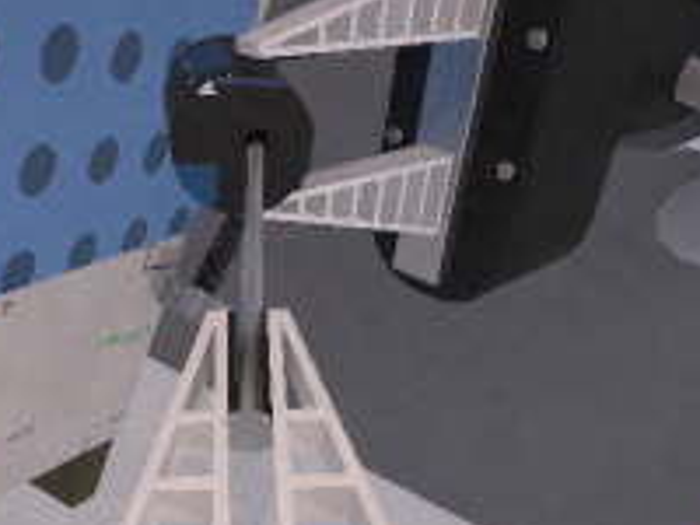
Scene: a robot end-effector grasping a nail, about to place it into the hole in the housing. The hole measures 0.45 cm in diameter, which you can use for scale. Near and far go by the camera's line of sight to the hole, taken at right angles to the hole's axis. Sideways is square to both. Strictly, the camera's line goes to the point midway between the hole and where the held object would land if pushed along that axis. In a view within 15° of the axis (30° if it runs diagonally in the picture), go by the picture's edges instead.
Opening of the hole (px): [257, 141]
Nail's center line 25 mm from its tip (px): [254, 207]
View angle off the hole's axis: 18°
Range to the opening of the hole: 16.4 cm
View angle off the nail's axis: 27°
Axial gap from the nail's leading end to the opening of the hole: 0.2 mm
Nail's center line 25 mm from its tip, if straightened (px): [275, 182]
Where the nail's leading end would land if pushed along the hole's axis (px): [255, 140]
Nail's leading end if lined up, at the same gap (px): [257, 142]

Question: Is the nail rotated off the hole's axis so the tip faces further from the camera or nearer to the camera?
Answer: Nearer

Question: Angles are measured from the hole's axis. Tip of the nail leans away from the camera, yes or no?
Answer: No

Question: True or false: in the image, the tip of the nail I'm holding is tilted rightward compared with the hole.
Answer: True

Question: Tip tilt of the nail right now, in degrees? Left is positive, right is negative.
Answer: -12°
